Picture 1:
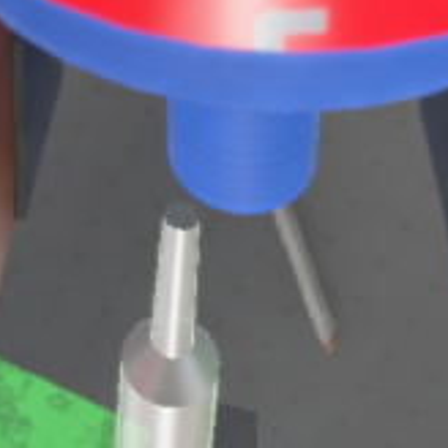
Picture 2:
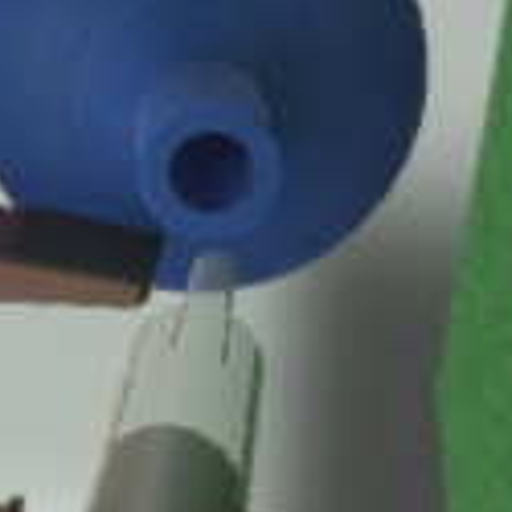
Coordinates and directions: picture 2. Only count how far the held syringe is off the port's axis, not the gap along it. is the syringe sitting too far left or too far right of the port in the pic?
too far left
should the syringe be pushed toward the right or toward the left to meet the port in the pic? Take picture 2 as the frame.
toward the right
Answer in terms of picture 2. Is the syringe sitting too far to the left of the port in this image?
Yes
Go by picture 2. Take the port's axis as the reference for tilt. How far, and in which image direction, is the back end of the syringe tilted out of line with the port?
8° to the left
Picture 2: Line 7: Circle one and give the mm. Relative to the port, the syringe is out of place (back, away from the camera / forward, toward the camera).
Back, away from the camera, 5.9 mm
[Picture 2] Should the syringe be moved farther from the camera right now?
No
